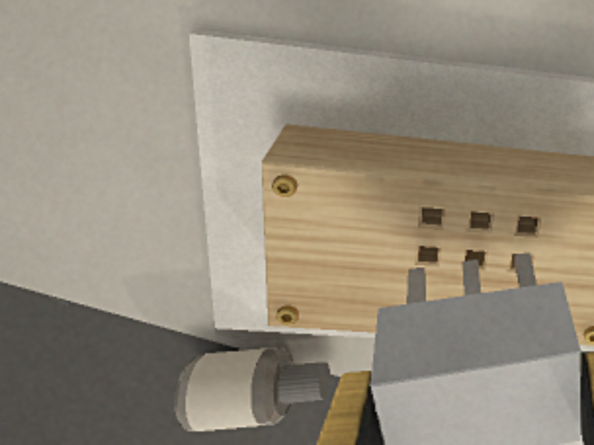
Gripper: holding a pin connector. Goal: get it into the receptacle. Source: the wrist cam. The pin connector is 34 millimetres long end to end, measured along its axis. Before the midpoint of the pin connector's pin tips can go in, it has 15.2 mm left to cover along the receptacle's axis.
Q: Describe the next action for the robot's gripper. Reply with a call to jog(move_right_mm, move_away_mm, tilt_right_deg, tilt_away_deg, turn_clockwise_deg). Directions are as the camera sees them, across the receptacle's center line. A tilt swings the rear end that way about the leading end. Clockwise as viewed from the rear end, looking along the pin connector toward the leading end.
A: jog(0.5, -1.0, -6, 0, 11)
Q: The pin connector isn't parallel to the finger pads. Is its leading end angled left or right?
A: left
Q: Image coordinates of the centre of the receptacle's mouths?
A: (477, 241)
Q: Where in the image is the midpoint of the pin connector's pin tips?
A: (472, 286)
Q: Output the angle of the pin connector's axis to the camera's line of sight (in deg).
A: 43 deg
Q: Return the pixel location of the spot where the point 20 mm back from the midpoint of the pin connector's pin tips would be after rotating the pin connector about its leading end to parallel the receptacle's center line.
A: (468, 355)
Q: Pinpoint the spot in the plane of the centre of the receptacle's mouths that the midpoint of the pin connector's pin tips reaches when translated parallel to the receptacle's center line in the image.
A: (475, 244)
